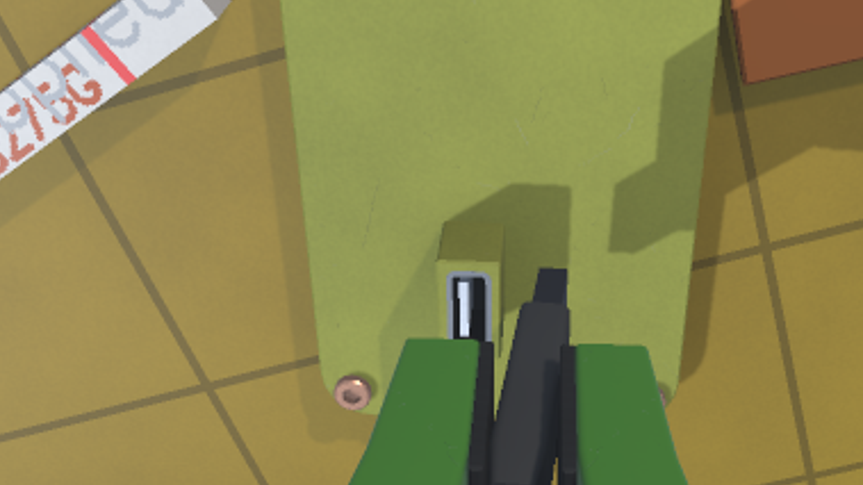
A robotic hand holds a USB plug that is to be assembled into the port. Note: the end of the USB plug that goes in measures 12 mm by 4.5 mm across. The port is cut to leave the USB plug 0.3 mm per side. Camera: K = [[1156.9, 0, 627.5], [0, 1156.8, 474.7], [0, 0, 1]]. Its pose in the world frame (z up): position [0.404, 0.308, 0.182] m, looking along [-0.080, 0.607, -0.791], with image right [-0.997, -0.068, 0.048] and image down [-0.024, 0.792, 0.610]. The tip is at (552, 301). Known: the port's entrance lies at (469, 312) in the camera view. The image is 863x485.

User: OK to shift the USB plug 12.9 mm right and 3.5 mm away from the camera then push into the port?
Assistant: Not yet. That move goes the wrong way. Swing the USB plug's tail end 5 degrees right and 2 degrees towards the camera, pivoting on its tip. Shift the USB plug 12.9 mm left and 3.5 mm away from the camera. Then slide it straight in.
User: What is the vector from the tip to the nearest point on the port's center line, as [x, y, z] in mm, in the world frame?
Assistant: [13.0, 2.9, 0.0]
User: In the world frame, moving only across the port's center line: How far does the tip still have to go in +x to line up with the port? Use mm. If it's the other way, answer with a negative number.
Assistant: 13.0
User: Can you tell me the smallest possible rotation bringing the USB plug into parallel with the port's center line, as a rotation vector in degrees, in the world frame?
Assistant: [2, -5, 0]
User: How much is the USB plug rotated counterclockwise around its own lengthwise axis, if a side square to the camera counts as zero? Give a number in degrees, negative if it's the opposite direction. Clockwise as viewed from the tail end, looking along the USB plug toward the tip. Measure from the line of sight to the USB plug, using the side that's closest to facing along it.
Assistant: 8
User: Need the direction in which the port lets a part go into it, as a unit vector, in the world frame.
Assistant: [0.00, 0.00, -1.00]
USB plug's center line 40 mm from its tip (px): (522, 460)
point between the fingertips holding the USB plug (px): (526, 400)
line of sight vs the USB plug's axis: 32 degrees
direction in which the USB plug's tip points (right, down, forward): [0.05, -0.64, 0.77]
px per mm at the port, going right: 6.4
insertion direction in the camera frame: [-0.05, -0.61, 0.79]
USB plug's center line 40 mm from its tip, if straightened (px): (551, 452)
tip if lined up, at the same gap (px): (469, 314)
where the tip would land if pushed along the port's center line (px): (552, 299)
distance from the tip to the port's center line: 13.3 mm
